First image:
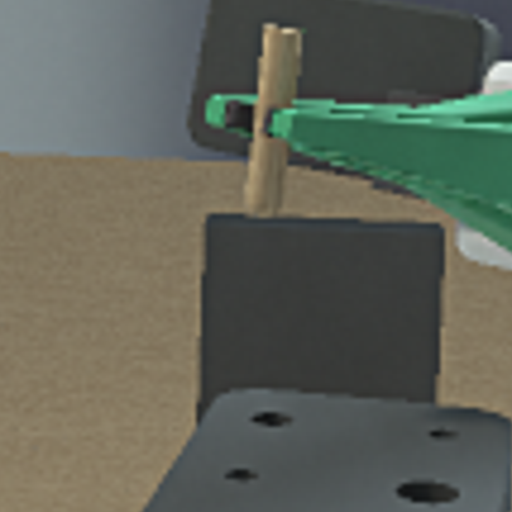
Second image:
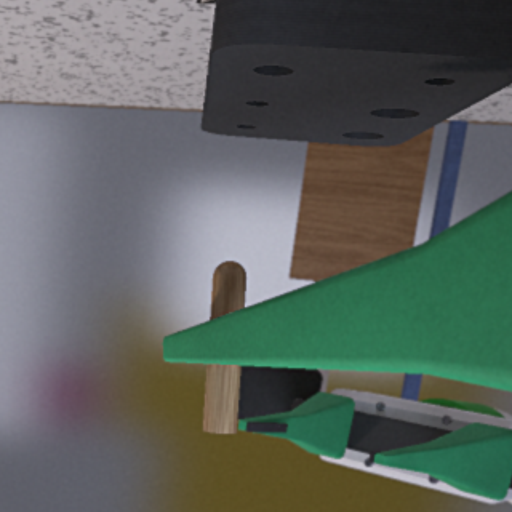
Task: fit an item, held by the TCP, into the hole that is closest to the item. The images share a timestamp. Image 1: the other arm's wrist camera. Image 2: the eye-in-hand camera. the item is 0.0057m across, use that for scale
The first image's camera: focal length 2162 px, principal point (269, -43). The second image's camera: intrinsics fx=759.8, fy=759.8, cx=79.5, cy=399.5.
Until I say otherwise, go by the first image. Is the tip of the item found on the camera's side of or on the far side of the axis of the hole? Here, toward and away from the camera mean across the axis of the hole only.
far side
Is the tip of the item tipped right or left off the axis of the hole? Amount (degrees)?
left, 4.2 degrees
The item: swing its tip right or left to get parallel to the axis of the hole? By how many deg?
right, 4.2 degrees
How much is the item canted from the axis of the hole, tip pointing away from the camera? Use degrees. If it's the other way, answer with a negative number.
-4.8
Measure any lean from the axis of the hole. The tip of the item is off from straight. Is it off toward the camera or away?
toward
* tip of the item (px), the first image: (262, 217)
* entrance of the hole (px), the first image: (272, 419)
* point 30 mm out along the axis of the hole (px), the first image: (279, 227)
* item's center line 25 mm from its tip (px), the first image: (281, 55)
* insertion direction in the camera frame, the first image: [-0.04, 0.99, 0.10]
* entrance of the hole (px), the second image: (273, 70)
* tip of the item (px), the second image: (230, 260)
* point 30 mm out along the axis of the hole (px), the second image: (248, 257)
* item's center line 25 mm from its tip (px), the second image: (221, 408)
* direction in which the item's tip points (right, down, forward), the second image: [0.05, -0.99, -0.09]
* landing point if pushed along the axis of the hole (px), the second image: (255, 66)
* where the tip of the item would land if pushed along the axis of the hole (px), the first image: (254, 414)
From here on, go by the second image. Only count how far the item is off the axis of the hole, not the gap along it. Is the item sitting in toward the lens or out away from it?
in
